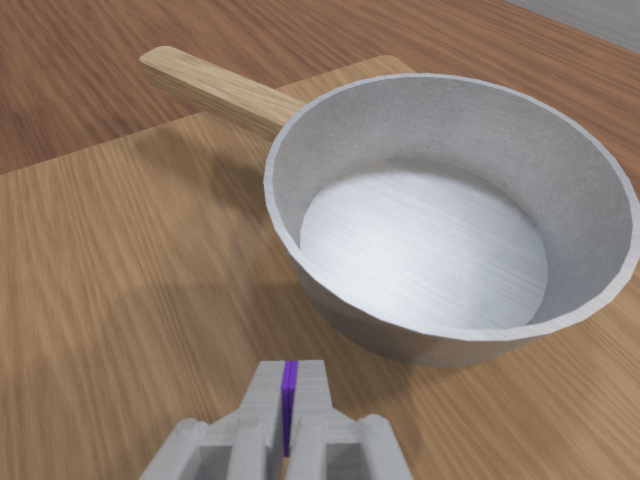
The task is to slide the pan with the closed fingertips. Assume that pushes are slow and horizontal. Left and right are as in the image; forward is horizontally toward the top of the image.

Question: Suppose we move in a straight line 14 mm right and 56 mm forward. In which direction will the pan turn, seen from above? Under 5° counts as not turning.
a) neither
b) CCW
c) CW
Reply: c

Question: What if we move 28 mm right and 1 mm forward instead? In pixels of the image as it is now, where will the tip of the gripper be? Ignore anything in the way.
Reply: (376, 389)

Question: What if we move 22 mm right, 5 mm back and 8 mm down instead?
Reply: (359, 414)

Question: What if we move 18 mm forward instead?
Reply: (294, 341)

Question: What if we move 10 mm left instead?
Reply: (264, 393)

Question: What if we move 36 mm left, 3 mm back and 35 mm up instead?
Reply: (145, 365)
